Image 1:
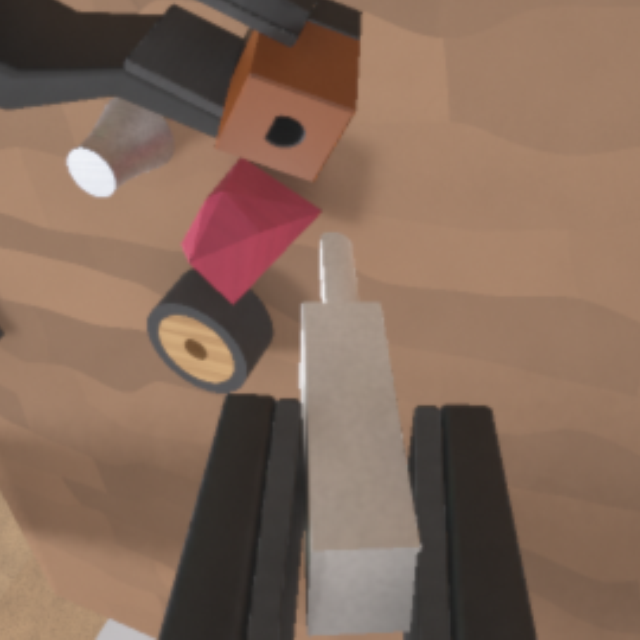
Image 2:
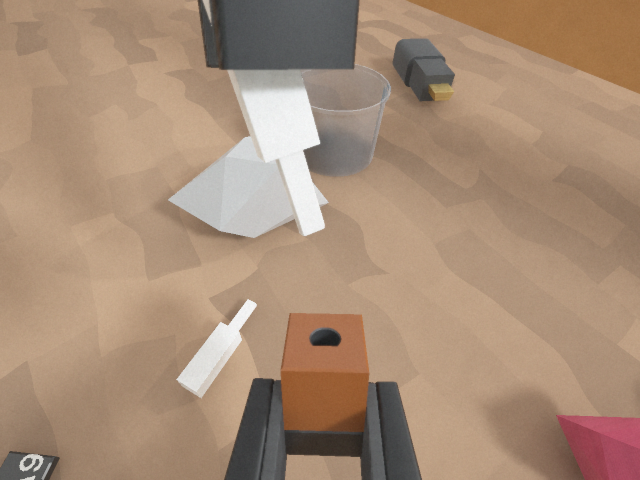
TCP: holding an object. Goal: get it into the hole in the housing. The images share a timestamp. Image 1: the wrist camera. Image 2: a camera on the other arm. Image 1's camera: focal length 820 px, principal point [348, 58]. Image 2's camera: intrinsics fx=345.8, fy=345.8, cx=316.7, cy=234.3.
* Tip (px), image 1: [331, 248]
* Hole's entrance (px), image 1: [283, 132]
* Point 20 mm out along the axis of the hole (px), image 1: [264, 251]
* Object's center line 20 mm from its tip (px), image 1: [343, 379]
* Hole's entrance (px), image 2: [325, 338]
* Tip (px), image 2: [312, 229]
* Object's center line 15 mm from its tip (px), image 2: [286, 148]
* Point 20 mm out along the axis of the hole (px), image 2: [326, 242]
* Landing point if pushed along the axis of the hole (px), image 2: [312, 312]
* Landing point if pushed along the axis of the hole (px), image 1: [340, 136]

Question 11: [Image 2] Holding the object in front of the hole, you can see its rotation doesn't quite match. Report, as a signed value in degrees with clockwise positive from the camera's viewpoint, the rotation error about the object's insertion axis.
-20 degrees

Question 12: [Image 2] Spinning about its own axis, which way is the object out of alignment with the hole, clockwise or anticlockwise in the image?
It's out anticlockwise.

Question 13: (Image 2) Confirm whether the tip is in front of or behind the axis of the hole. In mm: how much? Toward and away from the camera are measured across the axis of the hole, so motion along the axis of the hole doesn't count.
7.2 mm behind

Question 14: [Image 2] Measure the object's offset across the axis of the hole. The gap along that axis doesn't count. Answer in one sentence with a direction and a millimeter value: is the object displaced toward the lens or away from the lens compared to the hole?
It is displaced 7.2 mm away from the lens.

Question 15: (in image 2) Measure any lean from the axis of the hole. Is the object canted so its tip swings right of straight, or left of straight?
Right

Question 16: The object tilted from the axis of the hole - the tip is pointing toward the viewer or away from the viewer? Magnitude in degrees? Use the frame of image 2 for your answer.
1° toward

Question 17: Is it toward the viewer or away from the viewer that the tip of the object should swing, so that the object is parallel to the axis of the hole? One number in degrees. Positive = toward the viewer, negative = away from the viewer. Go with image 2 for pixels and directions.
-1

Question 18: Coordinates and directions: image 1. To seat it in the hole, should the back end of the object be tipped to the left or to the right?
left

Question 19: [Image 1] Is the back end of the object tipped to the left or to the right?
right

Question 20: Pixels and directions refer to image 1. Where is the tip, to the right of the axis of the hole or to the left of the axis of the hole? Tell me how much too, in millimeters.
7.6 mm right

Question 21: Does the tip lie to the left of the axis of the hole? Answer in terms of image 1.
No
